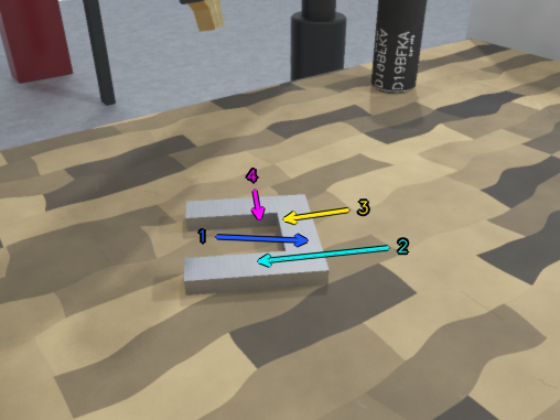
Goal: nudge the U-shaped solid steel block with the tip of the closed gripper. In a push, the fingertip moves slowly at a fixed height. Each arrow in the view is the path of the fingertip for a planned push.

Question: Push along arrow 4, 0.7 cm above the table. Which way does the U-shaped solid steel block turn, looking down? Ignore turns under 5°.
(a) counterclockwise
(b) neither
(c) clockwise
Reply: b
